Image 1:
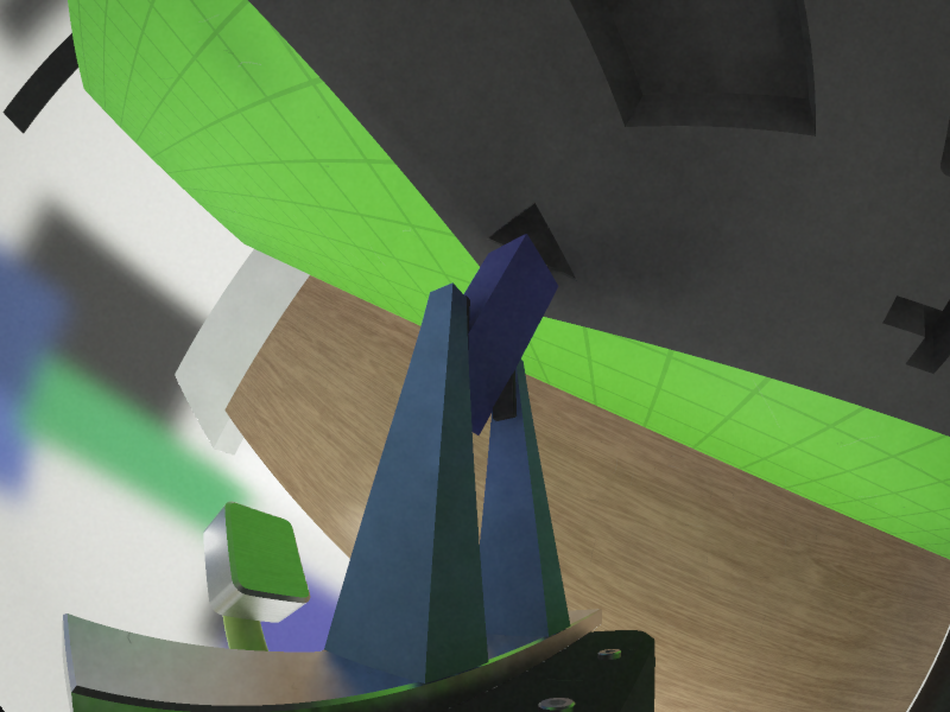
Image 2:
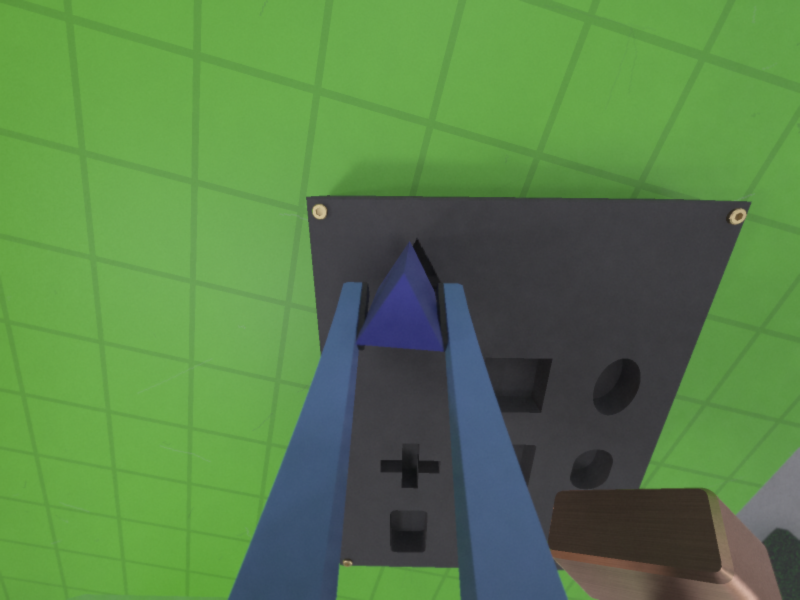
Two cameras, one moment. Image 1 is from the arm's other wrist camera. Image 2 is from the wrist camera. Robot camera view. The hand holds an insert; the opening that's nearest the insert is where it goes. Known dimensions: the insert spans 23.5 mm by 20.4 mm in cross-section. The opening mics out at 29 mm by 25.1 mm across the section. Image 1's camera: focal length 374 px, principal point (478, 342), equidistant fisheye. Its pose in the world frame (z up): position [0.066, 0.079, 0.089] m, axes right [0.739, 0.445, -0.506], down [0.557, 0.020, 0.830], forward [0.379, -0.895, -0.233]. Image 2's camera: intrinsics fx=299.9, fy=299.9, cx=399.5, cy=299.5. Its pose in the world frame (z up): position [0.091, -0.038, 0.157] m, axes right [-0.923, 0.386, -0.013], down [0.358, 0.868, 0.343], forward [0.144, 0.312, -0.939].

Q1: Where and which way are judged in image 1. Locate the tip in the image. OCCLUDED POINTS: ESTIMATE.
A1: (524, 258)

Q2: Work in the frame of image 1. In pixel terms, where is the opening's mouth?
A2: (531, 242)

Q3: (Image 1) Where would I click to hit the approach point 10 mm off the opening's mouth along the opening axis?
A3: (514, 270)

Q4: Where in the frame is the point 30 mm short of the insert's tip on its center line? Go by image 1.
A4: (472, 349)

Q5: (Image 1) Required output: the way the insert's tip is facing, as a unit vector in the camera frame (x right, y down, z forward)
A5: [0.48, -0.85, 0.20]

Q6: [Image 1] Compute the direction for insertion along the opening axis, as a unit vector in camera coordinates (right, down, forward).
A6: [0.51, -0.83, 0.23]

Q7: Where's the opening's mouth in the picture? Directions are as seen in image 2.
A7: (415, 279)

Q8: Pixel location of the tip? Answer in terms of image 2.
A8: (407, 274)

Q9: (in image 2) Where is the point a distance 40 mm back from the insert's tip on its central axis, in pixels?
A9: (402, 311)

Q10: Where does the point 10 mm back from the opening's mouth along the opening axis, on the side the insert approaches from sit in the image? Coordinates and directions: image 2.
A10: (416, 286)

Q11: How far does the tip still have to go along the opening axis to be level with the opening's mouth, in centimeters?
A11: 0.31 cm

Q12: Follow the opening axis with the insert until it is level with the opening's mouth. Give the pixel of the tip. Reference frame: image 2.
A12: (407, 272)

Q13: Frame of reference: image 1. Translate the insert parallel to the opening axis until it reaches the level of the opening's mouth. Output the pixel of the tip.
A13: (529, 250)

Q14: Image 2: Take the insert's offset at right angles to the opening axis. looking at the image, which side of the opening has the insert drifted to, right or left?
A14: left

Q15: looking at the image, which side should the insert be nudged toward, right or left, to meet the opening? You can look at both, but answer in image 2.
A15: right

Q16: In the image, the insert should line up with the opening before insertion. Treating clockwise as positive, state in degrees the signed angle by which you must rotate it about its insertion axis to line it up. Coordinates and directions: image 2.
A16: -3°

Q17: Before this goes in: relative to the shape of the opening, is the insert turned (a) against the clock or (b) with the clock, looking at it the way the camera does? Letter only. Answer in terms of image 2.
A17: b

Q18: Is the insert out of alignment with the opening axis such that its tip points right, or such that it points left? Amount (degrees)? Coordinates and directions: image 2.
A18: Right, 3 degrees

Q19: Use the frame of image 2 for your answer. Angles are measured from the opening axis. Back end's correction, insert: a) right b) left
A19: a

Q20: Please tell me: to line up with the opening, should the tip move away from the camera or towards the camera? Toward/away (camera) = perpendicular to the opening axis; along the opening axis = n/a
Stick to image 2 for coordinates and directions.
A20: Away

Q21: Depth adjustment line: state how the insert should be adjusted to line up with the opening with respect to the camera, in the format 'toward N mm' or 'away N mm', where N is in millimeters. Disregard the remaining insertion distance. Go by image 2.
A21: away 3.2 mm
